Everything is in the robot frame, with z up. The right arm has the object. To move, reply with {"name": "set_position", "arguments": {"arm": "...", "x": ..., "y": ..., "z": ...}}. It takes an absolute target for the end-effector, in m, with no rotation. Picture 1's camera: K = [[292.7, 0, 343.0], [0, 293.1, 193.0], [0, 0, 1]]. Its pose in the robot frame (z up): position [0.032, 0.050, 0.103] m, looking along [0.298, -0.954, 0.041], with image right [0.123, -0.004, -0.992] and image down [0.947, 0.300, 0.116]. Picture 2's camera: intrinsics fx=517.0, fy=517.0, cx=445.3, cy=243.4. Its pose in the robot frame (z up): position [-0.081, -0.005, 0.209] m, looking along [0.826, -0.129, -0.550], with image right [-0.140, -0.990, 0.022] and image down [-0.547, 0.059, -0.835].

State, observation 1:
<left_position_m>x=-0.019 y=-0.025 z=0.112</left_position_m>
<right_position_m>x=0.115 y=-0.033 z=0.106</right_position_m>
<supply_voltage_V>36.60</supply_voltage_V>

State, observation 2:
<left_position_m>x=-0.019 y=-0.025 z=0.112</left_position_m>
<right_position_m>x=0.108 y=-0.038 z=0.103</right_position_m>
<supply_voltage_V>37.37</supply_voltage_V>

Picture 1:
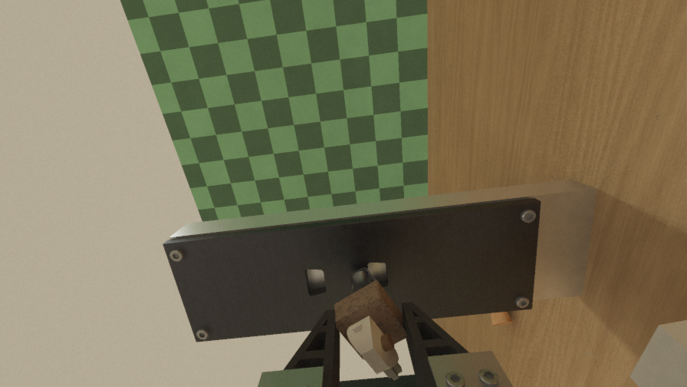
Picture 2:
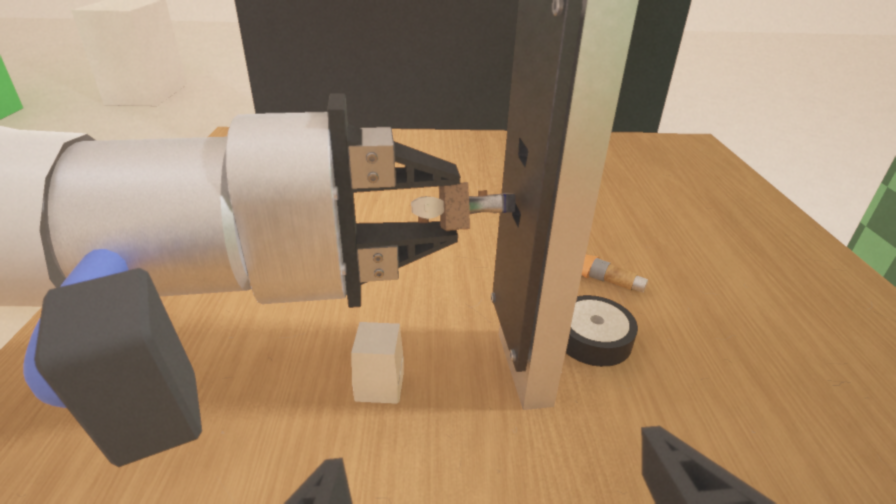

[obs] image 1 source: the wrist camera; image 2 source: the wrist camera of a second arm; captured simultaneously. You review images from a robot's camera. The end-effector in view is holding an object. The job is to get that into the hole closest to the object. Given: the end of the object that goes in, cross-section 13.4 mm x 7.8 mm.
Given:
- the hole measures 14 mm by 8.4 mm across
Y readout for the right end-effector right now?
-0.038
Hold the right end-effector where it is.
{"name": "set_position", "arguments": {"arm": "right", "x": 0.108, "y": -0.038, "z": 0.103}}
